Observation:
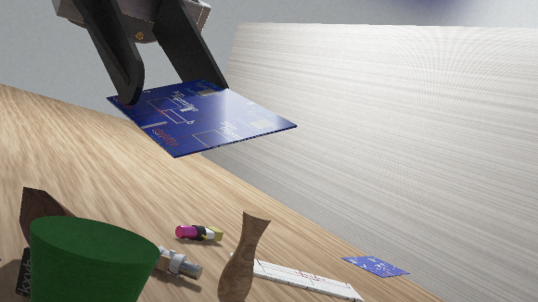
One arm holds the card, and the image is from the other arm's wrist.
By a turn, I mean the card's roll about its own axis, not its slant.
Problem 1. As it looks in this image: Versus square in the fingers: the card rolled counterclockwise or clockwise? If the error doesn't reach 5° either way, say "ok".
Counterclockwise

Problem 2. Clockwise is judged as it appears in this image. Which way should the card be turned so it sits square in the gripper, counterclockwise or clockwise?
Clockwise

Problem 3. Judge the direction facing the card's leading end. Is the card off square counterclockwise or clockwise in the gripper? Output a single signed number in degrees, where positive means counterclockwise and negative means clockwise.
+23

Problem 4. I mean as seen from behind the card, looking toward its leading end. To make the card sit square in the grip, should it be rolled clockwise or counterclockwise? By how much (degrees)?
Counterclockwise, 23°
